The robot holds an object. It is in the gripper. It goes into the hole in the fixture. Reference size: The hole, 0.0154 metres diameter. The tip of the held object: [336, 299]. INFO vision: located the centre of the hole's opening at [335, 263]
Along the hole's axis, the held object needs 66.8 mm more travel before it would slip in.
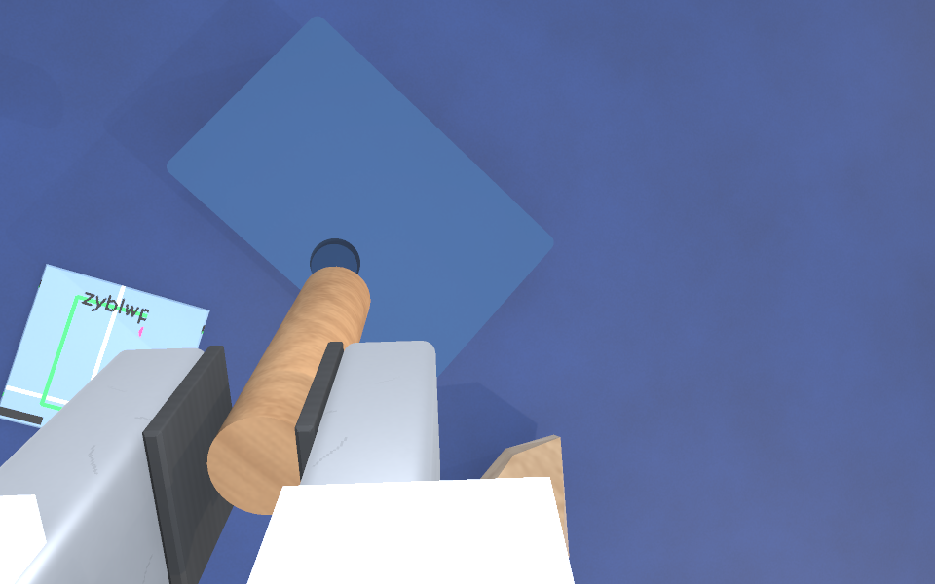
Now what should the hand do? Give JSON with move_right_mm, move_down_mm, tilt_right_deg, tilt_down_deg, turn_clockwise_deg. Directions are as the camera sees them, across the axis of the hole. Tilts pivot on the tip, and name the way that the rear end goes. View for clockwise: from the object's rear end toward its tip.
{"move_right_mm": 0.7, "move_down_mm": -11.7, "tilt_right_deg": 9, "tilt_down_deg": -20, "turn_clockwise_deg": 0}
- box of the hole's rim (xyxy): [309, 238, 360, 288]
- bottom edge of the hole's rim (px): [335, 288]
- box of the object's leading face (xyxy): [301, 266, 370, 330]
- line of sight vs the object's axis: 21°
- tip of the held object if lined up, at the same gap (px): [339, 246]
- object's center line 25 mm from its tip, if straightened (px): [338, 298]
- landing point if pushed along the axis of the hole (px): [332, 301]
